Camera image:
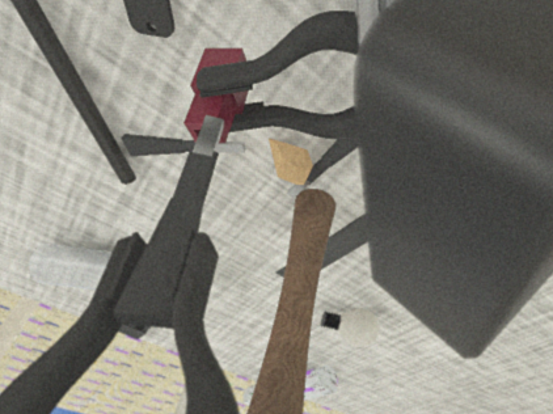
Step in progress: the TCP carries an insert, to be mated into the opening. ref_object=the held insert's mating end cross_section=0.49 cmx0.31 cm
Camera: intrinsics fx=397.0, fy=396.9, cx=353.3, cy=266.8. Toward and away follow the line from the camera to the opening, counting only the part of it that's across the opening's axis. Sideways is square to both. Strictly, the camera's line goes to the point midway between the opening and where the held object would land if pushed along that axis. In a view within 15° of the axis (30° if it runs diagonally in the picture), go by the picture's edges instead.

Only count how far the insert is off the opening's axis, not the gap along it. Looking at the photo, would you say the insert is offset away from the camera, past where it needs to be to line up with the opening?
No
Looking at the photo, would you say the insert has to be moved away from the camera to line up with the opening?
Yes
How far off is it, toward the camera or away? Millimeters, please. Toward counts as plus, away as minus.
+9 mm
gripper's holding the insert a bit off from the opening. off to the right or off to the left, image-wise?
to the right
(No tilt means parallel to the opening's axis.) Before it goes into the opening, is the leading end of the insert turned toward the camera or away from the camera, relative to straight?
away
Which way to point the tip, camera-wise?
Toward the camera.
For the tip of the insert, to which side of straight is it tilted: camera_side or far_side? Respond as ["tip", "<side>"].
["tip", "far_side"]
